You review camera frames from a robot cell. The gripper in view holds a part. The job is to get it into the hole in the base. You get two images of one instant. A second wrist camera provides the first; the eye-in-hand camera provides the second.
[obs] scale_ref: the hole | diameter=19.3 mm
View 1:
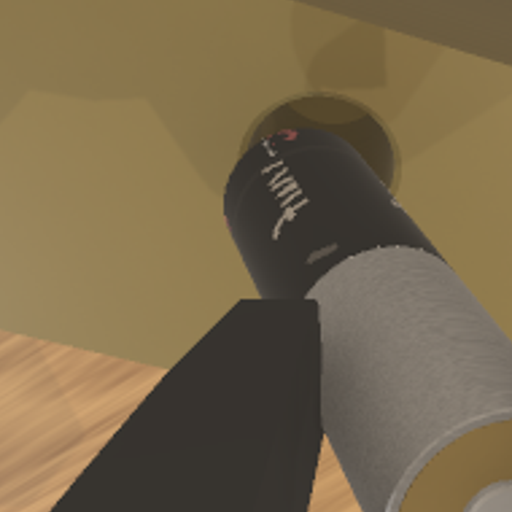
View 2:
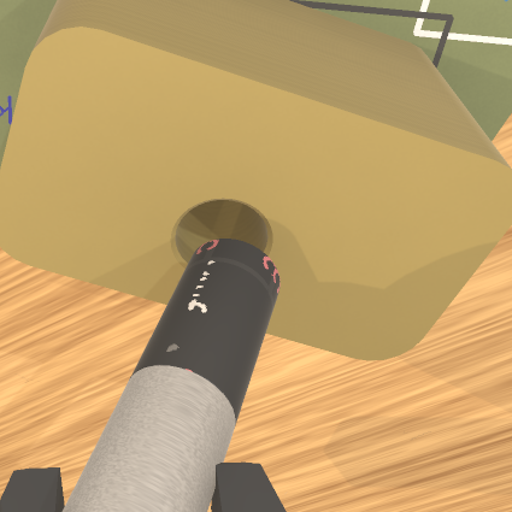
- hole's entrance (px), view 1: (320, 168)
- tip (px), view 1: (297, 197)
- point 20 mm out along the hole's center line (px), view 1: (311, 236)
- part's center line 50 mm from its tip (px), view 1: (433, 411)
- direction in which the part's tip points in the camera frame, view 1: [-0.38, -0.35, 0.86]
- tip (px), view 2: (234, 275)
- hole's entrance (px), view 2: (221, 241)
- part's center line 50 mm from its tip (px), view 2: (147, 484)
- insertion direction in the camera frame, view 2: [0.07, -0.57, 0.82]
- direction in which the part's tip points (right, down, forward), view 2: [0.36, -0.55, 0.76]
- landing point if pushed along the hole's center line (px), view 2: (231, 244)
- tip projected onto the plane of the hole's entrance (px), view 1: (303, 163)
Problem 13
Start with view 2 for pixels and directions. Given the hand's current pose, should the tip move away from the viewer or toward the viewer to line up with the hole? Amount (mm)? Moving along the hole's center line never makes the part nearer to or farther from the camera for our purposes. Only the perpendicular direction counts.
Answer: toward, 0.9 mm
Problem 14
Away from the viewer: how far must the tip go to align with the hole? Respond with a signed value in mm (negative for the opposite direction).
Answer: -0.9
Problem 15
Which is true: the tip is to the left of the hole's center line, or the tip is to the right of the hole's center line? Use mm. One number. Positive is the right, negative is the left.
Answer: 2.0
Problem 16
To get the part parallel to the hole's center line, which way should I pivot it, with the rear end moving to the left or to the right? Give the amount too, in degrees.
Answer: right, 17°
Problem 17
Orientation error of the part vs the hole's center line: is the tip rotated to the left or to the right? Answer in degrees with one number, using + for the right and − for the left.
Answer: 17
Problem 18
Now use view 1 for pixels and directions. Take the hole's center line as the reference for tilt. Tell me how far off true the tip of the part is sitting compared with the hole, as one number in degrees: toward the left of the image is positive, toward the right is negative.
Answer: 17°
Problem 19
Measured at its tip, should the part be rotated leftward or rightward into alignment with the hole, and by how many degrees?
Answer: Rightward, 17°
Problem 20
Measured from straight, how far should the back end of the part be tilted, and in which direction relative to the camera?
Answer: 4°, away from the camera
